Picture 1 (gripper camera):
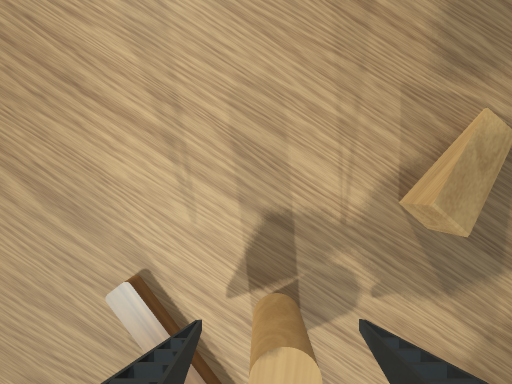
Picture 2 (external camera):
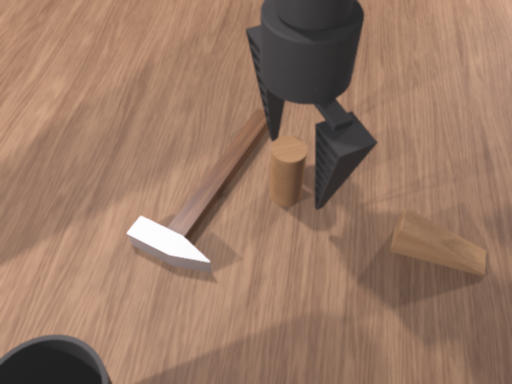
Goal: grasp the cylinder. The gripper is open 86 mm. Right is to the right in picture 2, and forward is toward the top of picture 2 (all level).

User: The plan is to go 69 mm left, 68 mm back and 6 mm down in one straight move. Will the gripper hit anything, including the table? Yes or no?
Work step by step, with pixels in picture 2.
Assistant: Path of the gripper's tip: (295, 171) to (218, 237)
Height above the table: 30 mm to 24 mm
Nothing is in the way.
Answer: No
